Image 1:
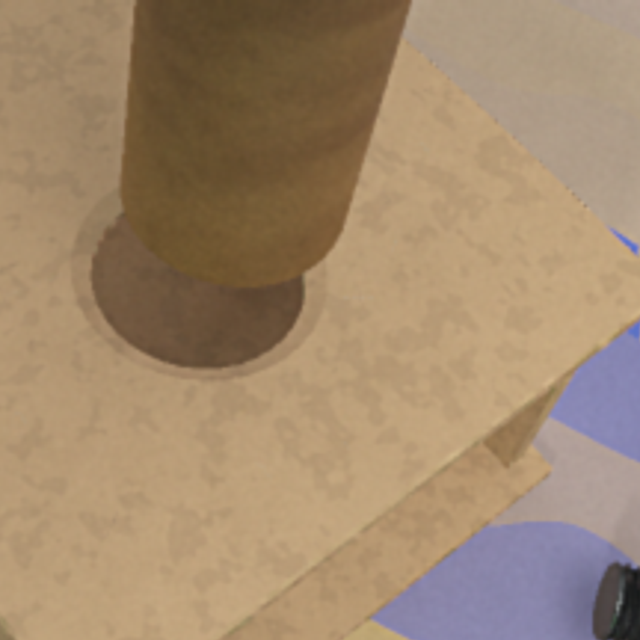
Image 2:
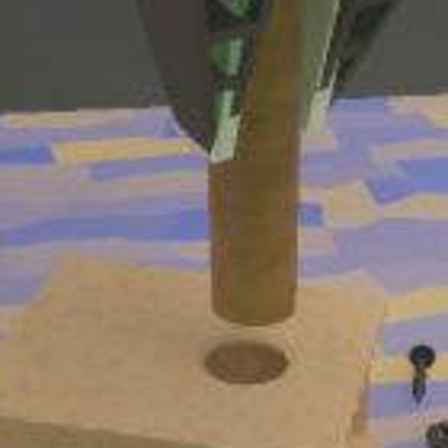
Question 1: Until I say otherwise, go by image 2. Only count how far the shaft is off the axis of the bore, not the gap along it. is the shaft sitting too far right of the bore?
yes
